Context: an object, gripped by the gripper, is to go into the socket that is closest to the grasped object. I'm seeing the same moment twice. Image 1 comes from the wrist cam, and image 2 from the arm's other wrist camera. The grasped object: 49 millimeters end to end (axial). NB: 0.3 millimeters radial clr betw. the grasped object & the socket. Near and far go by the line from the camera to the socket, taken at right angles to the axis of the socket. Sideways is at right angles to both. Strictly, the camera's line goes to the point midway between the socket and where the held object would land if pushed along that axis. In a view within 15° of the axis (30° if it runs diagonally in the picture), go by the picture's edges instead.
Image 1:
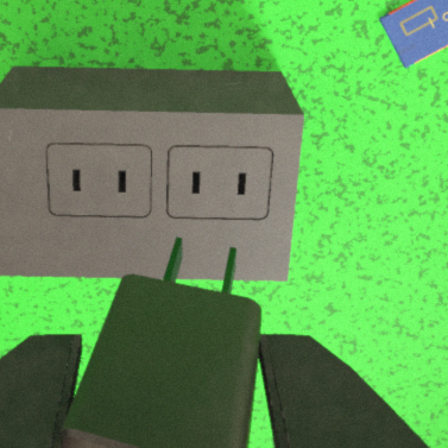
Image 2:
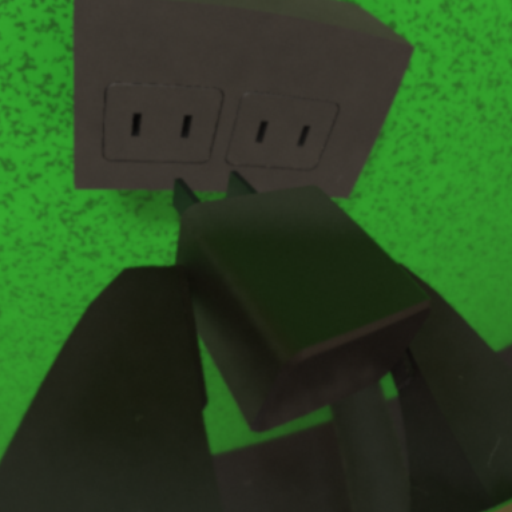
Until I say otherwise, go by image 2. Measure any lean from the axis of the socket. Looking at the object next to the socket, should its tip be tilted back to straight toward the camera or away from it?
Its tip should be tilted back toward the camera.

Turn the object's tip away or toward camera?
toward

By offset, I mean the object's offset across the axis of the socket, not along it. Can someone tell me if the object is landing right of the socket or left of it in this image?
It's landing right of it.

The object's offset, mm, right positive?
5.4 mm

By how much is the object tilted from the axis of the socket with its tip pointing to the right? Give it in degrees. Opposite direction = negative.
-16
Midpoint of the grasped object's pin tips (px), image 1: x=206, y=251
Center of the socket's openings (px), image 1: x=219, y=183
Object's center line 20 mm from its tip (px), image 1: x=187, y=327
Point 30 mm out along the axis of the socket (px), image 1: x=230, y=258
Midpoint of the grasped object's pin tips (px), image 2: x=203, y=186
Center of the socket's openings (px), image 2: x=161, y=125
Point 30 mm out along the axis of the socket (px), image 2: x=181, y=206
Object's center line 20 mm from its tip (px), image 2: x=253, y=245
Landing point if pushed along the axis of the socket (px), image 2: x=182, y=120
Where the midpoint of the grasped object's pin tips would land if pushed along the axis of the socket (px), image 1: x=200, y=188
